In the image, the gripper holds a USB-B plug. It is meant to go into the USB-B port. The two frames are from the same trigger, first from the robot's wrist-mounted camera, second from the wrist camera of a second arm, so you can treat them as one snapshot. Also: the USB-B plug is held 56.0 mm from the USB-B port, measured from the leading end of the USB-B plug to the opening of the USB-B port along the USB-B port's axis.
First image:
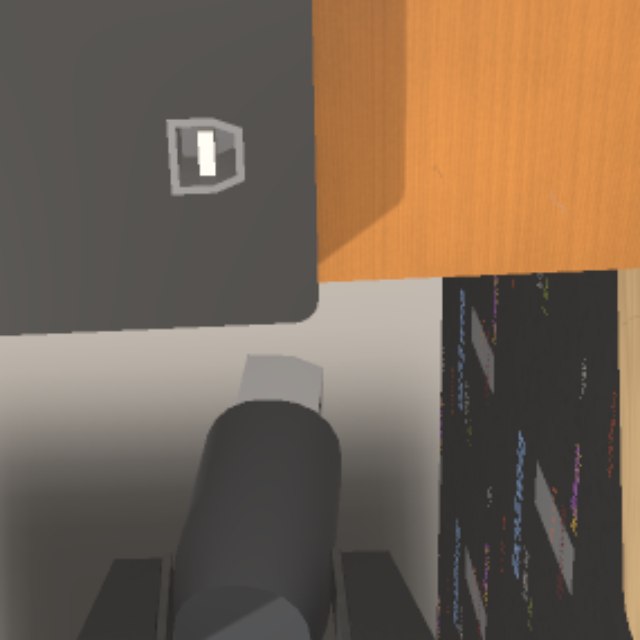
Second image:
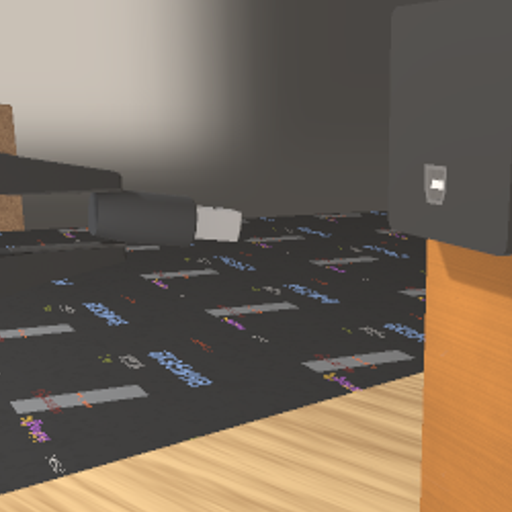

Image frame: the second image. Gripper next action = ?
Swing the USB-B plug's rear end 7° down in the image, pivoting on its tip. Shift the USB-B plug 8.1 mm up in the image and 5.1 mm towards the camera. Then push it straight in.
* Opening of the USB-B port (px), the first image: (206, 156)
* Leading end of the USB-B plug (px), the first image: (286, 390)
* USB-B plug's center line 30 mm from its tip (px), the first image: (250, 598)
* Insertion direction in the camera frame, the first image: [-0.02, -0.40, 0.92]
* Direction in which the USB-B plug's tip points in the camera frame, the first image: [0.11, -0.41, 0.91]
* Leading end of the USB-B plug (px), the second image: (235, 225)
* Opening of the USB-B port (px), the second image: (435, 184)
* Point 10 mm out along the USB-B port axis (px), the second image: (403, 186)
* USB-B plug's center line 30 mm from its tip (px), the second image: (115, 215)
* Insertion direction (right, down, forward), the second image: [0.89, -0.14, 0.44]
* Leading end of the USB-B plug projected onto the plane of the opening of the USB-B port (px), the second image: (426, 215)
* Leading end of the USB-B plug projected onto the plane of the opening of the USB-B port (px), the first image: (270, 181)

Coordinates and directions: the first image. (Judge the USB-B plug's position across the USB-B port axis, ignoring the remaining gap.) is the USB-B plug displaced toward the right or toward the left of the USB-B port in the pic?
toward the right
